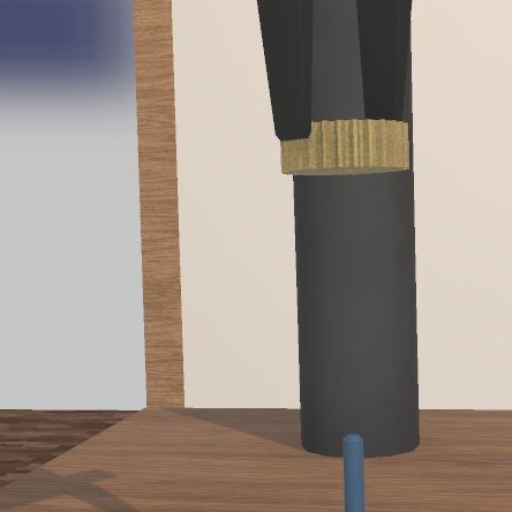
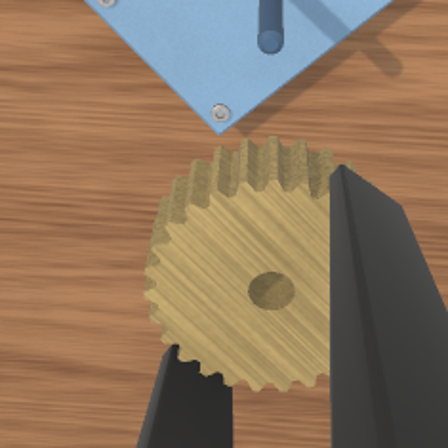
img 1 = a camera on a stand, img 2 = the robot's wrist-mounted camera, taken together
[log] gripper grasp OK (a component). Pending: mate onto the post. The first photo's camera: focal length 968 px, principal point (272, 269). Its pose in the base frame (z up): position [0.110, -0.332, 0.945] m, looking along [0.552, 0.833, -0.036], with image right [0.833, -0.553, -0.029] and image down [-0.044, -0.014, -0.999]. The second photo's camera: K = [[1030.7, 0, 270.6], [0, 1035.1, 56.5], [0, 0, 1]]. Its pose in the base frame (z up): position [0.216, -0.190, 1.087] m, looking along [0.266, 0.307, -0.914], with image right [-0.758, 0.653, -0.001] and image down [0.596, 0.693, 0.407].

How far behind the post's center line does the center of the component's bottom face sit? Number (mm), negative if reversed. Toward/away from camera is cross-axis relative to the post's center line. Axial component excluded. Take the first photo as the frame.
-0.2

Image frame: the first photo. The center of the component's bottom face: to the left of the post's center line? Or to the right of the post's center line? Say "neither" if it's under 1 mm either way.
neither

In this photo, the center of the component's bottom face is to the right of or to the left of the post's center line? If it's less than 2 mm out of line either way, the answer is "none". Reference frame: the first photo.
none
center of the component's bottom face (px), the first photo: (344, 171)
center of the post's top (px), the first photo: (352, 435)
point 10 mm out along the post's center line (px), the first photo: (351, 398)
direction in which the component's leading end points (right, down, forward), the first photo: [0.03, 1.00, 0.04]
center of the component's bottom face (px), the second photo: (271, 240)
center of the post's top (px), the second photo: (270, 44)
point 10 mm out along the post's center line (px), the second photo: (270, 64)
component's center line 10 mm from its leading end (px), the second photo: (271, 283)
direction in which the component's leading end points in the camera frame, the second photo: [0.00, -0.41, 0.91]
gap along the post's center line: 71.5 mm
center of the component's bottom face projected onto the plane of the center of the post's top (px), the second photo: (271, 44)
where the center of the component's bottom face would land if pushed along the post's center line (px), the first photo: (351, 435)
